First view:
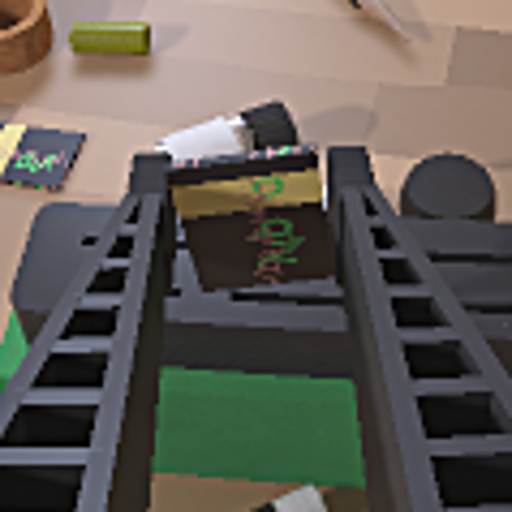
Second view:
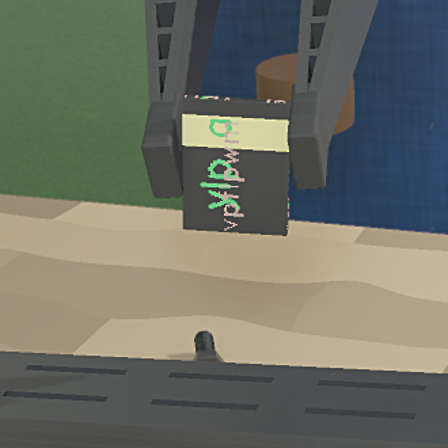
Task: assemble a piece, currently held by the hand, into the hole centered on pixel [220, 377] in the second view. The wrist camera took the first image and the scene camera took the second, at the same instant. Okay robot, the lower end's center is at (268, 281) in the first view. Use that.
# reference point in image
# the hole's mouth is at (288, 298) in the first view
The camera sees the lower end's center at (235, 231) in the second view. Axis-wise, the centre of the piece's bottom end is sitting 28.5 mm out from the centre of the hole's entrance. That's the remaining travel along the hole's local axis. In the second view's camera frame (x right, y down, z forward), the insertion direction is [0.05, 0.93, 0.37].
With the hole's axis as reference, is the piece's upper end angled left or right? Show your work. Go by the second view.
Lower end at (235, 231)
30 mm back along its center line: (236, 107)
If it were straight, that would be at (224, 107)
The difference has a component of 12.0 px right
At about 4.5 px/mm, that's 12.0 / 4.5 = 2.7 mm
Its upper end leans asin(2.7 / 30) = 5° that way, so its lower end points left
=> Right

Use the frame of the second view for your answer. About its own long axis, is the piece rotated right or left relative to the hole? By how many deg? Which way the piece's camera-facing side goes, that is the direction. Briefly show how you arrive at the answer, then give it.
Across its lower end, its midline runs from (183, 228) to (287, 234)
Matched to the hole, that would run from (185, 225) to (286, 237)
So it's rolled about 8° right
=> 8° right

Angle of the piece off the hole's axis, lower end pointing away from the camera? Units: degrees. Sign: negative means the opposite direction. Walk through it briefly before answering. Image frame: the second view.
Lower end at (235, 231)
30 mm back along its center line: (236, 107)
If it were straight, that would be at (224, 107)
The difference has a component of 0.9 px toward the camera
At about 1.4 px/mm, that's 0.9 / 1.4 = 0.6 mm
Its upper end leans asin(0.6 / 30) = 1° that way, so its lower end points away from the camera
=> 1

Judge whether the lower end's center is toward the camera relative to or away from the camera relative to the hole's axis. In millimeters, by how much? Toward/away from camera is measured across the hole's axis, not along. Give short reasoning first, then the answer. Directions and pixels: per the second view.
The second view: lower end at (235, 231), hole at (220, 377)
The first view: lower end at (268, 281), hole at (288, 298)
Let g be the gap along the axis, d the offset away from the second view's camera, and s the offset to the right in the second view
s ≈ 6.3 mm
In the second view it looks 32.8 mm out along the axis: 0.89 g + 0.45 d = 32.8
In the first view it looks 3.3 mm out along the axis: 0.6 g - 0.79 d - 0.14 s = 3.3
Solving: g = 28.6 mm, d = 16.4 mm
=> 16.4 mm away

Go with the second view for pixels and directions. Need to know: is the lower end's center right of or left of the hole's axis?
Right

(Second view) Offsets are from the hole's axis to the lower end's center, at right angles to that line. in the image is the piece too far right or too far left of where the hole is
too far right
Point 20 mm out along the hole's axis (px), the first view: (284, 237)
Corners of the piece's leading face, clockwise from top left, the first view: (202, 284), (335, 268), (335, 278), (202, 293)
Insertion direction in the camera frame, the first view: [0.15, 0.70, 0.70]
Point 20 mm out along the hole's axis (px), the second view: (213, 297)
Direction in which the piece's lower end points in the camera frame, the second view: [-0.04, 0.93, 0.38]
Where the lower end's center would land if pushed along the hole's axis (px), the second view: (245, 343)
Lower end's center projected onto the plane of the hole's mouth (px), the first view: (275, 369)
